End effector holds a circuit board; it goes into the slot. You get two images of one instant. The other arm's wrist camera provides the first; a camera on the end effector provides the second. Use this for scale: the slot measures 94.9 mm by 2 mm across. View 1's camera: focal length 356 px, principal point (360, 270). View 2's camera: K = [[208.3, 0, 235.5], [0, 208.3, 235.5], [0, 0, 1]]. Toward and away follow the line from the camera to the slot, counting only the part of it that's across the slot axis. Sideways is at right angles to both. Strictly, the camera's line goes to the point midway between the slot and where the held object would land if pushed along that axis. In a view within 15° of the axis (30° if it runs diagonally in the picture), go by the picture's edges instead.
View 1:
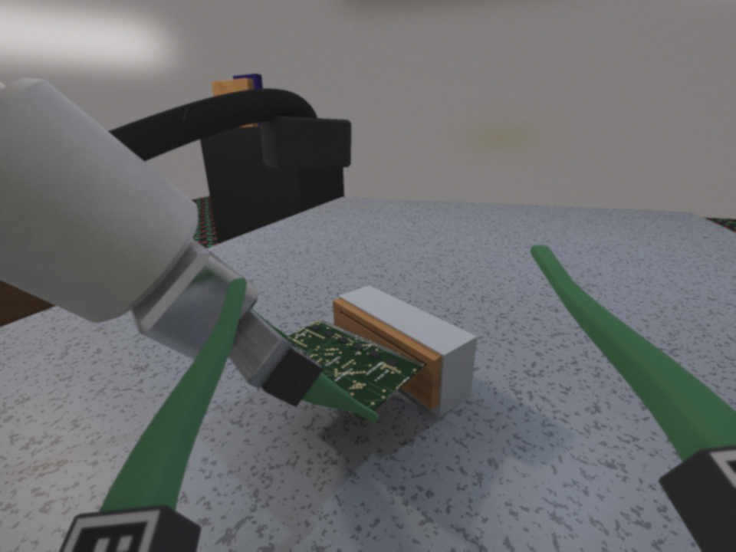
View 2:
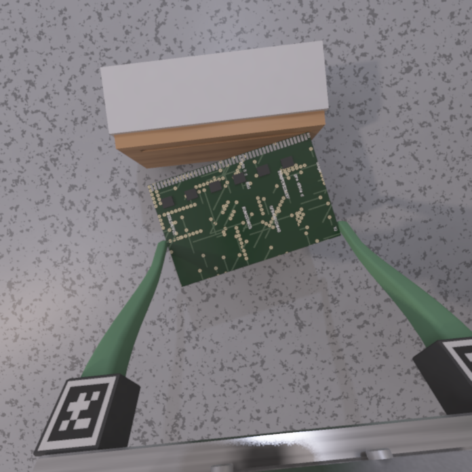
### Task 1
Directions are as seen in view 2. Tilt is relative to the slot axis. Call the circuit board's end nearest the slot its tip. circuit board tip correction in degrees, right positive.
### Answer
12

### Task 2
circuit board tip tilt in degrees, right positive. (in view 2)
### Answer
-12
